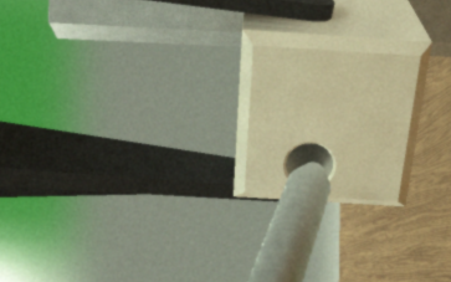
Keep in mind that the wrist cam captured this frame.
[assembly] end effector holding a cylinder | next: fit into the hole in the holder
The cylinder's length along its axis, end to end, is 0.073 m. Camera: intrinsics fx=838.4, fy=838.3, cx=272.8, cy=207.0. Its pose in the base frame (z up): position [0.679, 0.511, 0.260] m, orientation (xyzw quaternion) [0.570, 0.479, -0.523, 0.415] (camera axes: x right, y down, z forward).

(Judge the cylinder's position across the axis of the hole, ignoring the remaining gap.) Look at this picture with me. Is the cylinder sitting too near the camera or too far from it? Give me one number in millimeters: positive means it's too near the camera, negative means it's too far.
+4 mm
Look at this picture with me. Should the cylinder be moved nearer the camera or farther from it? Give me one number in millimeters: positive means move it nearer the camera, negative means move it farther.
-4 mm
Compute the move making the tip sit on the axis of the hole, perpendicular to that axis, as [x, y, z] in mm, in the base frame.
[3.4, -2.8, -0.2]
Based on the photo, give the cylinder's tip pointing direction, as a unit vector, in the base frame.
[-0.71, -0.64, -0.29]
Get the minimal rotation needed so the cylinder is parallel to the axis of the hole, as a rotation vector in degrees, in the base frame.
[-10, 8, 8]
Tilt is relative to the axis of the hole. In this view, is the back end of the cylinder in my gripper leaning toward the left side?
Yes
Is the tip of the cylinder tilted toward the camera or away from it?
toward
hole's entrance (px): (309, 165)
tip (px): (313, 171)
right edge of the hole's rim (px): (333, 163)
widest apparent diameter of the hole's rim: 47 px
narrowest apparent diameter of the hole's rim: 42 px
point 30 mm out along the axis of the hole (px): (317, 247)
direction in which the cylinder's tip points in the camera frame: [0.22, -0.56, 0.80]
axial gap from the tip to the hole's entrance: 12 mm
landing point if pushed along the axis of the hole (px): (310, 144)
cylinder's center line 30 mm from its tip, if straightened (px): (323, 263)
